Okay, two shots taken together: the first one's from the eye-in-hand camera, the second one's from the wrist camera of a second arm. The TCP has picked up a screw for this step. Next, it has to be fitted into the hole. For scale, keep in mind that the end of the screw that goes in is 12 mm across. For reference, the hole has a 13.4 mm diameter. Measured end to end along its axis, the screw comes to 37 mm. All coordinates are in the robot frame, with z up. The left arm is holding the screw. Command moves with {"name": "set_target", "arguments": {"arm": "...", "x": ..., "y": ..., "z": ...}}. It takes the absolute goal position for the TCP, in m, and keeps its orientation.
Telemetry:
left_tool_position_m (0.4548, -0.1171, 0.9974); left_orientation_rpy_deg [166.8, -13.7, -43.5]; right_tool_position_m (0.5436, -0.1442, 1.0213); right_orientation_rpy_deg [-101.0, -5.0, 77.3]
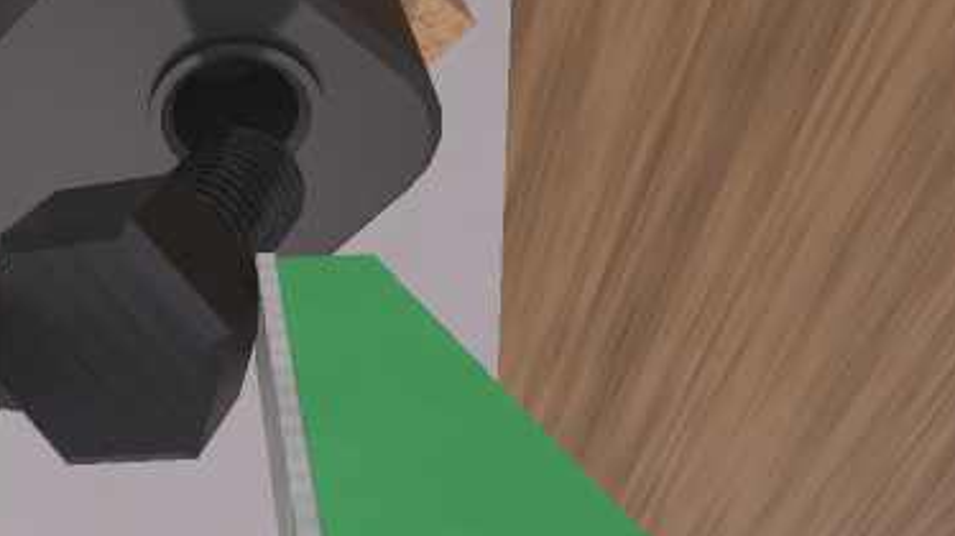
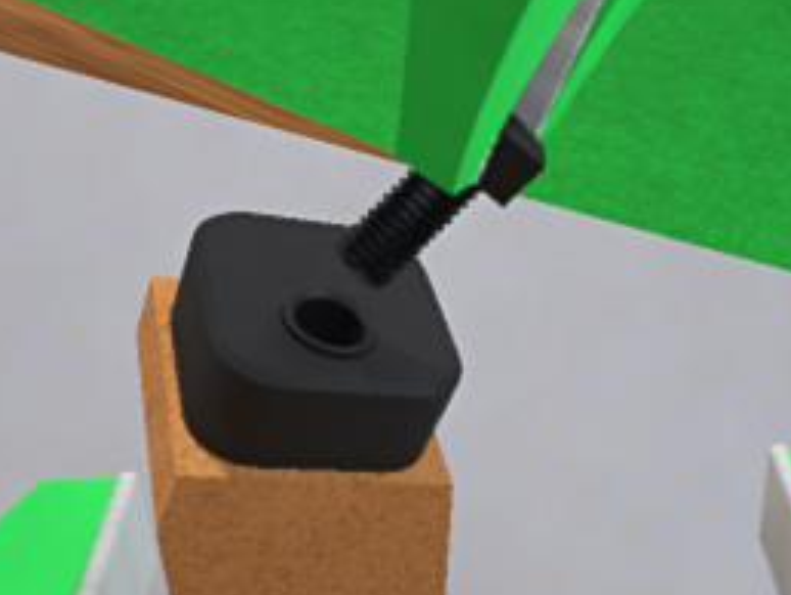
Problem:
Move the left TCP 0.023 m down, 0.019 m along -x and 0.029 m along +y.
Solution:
{"name": "set_target", "arguments": {"arm": "left", "x": 0.4358, "y": -0.0881, "z": 0.9744}}
